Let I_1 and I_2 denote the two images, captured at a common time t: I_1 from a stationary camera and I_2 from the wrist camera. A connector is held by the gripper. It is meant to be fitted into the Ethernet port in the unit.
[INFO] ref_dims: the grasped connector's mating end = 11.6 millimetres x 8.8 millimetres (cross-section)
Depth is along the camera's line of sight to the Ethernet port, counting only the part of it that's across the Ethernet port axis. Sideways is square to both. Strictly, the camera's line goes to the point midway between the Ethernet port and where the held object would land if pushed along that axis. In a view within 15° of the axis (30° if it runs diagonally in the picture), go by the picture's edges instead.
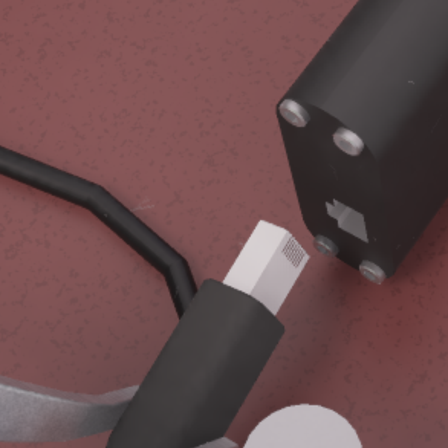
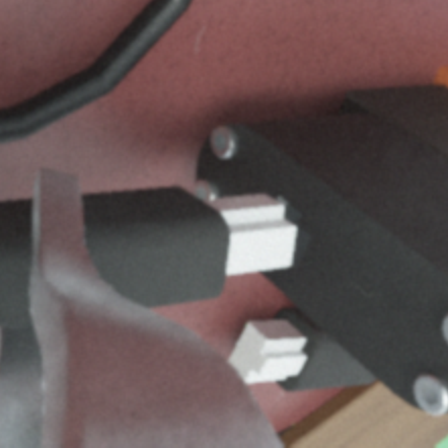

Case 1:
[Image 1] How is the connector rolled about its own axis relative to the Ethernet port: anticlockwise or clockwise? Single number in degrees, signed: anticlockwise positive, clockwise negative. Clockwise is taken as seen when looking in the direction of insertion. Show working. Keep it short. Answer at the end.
Across its tip, its midline runs from (268, 230) to (303, 244)
Matched to the Ethernet port, that would run from (266, 228) to (305, 246)
So it's rolled about 13° anticlockwise
Answer: 13
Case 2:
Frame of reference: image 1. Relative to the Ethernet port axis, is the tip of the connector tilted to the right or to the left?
left
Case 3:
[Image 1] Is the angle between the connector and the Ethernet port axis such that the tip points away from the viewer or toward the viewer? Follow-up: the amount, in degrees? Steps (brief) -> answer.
If it were straight, the connector would be seen about 71° from end-on
It's seen about 77° from end-on
Its rear end leans 77 - 71 = 6° away from the viewer, so its tip points toward the viewer
Answer: toward, 6°
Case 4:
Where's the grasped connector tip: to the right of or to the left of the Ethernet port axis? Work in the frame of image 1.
left
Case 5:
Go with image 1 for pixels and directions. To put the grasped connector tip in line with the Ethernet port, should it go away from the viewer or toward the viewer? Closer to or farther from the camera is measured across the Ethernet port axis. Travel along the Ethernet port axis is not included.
away
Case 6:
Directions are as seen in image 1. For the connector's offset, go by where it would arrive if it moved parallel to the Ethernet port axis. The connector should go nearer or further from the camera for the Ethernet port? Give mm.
Further, 3.6 mm.
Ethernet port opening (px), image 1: (350, 221)
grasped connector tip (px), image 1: (285, 237)
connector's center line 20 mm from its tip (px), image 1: (233, 325)
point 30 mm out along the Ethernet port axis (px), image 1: (265, 338)
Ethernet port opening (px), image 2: (279, 232)
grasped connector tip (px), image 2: (270, 231)
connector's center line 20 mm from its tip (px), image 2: (171, 243)
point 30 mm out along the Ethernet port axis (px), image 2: (155, 254)
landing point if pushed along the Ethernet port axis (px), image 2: (318, 222)
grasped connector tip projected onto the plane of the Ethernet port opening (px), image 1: (320, 191)
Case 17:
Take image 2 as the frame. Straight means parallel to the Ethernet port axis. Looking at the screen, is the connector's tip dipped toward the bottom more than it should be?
Yes
